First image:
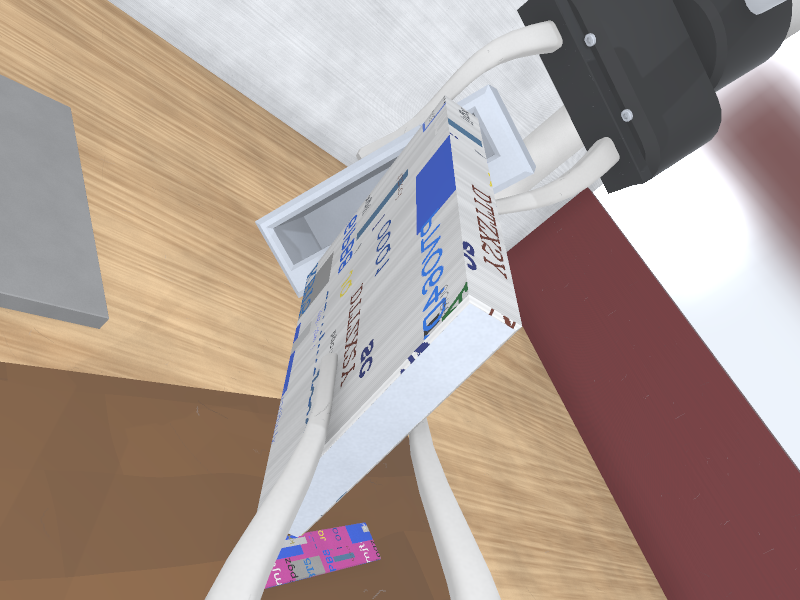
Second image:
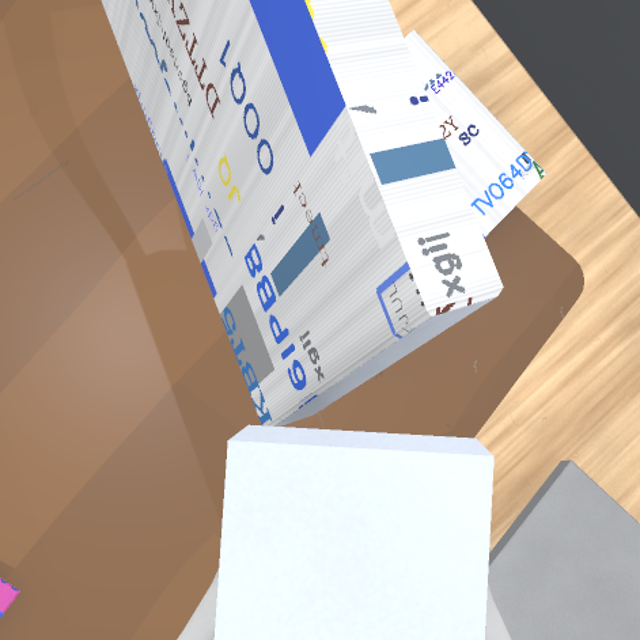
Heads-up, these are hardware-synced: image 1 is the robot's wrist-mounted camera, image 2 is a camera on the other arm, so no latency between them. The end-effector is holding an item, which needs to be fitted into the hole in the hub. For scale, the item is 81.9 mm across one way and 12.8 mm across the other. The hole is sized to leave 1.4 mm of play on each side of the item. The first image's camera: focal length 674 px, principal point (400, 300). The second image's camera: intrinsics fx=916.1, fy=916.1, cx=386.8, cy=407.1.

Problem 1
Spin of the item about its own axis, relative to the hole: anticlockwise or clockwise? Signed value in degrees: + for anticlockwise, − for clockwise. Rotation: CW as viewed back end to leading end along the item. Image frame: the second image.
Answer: 22.9
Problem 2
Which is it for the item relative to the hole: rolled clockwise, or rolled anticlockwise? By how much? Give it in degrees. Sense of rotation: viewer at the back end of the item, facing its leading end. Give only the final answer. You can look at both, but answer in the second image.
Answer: anticlockwise, 22.9°
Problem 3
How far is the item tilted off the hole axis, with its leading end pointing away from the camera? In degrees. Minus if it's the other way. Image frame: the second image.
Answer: -1.0
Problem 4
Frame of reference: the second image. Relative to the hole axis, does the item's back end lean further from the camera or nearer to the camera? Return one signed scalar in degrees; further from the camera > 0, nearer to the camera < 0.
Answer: 1.0
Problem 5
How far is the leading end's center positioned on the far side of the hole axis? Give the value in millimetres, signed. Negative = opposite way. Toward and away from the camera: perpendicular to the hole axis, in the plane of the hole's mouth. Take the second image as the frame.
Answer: -4.2
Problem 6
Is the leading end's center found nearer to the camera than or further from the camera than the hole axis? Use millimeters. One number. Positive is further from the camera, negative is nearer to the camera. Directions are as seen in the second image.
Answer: -4.2
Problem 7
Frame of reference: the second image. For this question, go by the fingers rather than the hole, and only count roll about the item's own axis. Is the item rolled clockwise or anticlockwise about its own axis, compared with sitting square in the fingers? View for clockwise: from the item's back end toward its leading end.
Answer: clockwise
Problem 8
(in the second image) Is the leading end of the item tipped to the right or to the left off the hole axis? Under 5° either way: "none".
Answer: right
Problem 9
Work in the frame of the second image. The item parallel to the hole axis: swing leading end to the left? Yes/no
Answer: yes
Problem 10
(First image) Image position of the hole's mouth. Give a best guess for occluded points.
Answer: (377, 193)
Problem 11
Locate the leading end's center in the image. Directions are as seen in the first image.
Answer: (385, 202)
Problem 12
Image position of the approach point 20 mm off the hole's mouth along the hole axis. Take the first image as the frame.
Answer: (362, 199)
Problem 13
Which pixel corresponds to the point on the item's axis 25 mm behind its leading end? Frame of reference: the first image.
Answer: (383, 241)
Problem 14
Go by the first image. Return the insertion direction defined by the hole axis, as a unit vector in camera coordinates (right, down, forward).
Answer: [0.21, -0.25, 0.94]
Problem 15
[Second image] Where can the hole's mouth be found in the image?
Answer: (379, 441)
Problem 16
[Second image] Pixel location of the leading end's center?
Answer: (359, 376)
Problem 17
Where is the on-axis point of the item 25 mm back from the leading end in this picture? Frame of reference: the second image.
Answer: (308, 246)
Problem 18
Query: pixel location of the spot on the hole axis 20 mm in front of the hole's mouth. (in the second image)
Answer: (386, 330)
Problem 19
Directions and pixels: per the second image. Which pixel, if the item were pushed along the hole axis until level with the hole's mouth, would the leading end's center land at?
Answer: (355, 439)
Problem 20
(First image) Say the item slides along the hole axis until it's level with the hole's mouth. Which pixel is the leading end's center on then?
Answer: (393, 198)
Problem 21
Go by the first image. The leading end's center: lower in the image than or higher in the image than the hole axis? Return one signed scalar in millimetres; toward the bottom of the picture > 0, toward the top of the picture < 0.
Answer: 1.6
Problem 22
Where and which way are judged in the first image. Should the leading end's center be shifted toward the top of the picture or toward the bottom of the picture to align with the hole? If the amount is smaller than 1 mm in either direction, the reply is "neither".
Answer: up
